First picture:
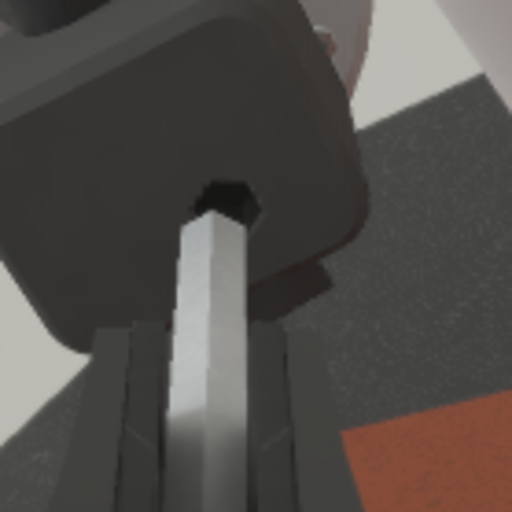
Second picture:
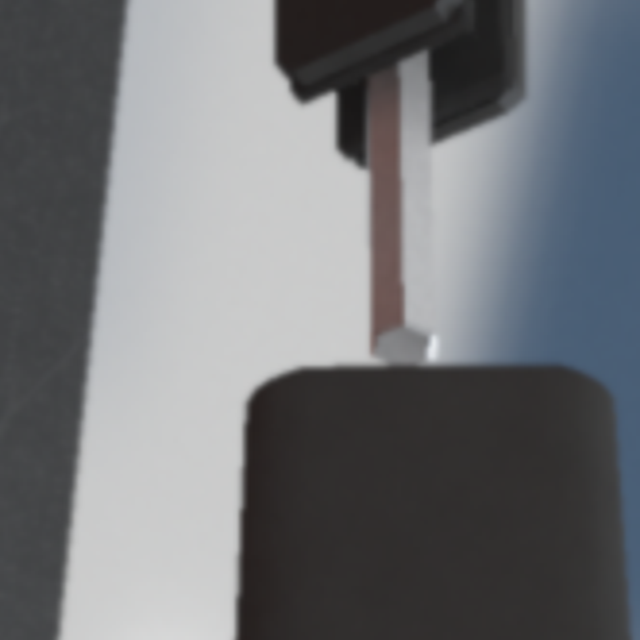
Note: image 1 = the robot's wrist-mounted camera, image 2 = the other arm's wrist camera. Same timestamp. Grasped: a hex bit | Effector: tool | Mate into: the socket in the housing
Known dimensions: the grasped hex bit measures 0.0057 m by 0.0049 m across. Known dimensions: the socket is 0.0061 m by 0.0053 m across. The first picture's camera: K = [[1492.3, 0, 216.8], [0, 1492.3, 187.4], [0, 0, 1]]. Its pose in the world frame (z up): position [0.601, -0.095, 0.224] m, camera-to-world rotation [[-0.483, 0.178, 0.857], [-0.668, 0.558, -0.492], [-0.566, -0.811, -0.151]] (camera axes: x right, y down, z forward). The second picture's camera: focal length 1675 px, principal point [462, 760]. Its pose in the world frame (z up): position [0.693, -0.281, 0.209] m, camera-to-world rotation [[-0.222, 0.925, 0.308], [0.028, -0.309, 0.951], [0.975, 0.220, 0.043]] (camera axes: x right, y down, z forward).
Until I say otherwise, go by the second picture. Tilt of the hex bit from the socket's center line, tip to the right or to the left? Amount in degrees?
1 deg right
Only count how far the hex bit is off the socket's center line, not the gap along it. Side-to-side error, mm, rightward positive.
2.3 mm
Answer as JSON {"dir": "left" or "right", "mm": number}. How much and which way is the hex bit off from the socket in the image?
{"dir": "right", "mm": 2.3}
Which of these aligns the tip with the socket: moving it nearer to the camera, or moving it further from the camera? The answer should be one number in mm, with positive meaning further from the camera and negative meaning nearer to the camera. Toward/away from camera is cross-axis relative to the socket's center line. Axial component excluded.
0.0
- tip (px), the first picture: [213, 240]
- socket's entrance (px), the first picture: [227, 211]
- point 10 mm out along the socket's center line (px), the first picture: [228, 265]
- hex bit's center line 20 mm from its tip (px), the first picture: [209, 377]
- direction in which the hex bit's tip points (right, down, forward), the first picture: [0.01, -0.43, 0.90]
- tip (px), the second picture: [402, 347]
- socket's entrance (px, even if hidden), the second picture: [371, 452]
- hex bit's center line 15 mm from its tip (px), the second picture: [400, 199]
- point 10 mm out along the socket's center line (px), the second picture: [372, 343]
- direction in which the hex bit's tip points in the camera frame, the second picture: [0.03, 0.90, -0.44]
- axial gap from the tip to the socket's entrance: 9.7 mm
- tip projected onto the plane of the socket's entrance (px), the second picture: [403, 453]
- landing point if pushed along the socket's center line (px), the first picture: [214, 190]
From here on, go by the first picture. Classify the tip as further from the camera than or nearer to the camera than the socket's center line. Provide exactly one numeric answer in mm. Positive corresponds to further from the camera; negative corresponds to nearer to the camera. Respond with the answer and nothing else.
-2.0
